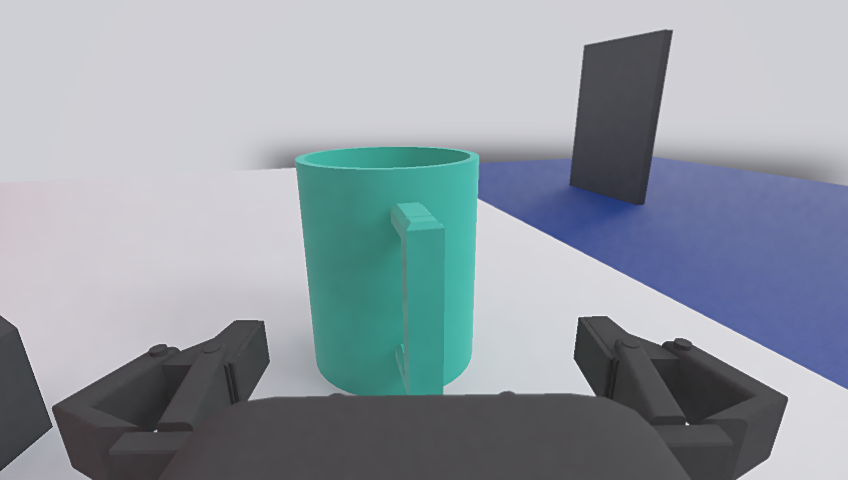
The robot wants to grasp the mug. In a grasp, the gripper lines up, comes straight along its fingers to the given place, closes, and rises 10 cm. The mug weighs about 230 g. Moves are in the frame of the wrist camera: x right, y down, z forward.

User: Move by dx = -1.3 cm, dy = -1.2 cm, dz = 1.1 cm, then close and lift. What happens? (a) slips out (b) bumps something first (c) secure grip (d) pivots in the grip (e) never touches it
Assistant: c
